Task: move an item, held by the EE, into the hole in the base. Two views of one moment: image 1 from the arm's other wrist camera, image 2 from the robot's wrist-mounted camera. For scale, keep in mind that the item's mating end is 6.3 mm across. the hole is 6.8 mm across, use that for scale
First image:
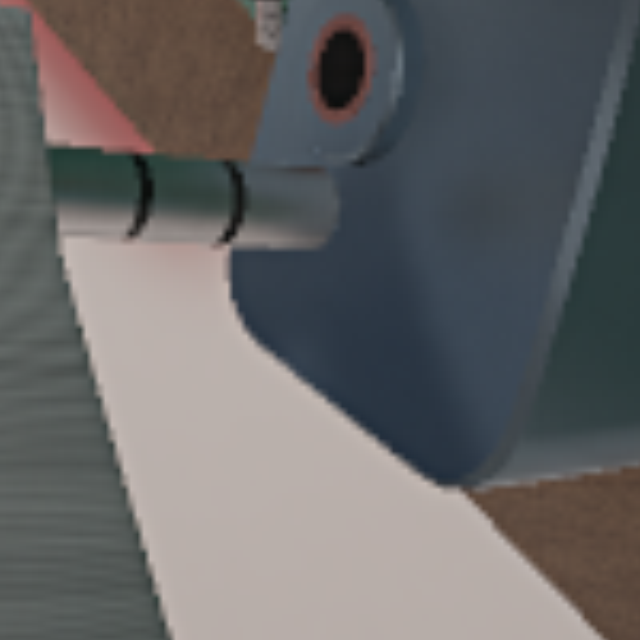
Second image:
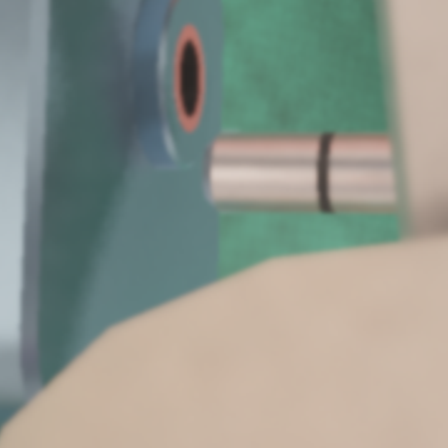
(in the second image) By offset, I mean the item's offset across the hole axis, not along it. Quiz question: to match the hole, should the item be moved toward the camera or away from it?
Away from it

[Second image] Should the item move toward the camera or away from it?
away
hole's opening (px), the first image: (340, 69)
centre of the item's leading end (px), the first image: (323, 208)
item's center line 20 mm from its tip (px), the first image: (85, 192)
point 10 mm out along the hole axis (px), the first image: (235, 57)
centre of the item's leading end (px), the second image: (209, 171)
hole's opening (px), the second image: (189, 78)
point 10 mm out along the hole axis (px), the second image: (306, 78)
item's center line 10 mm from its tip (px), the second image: (336, 172)
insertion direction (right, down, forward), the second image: [-1.00, 0.00, 0.05]
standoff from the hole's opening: 4.4 mm
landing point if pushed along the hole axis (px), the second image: (154, 171)
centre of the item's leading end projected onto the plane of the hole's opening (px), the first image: (369, 210)
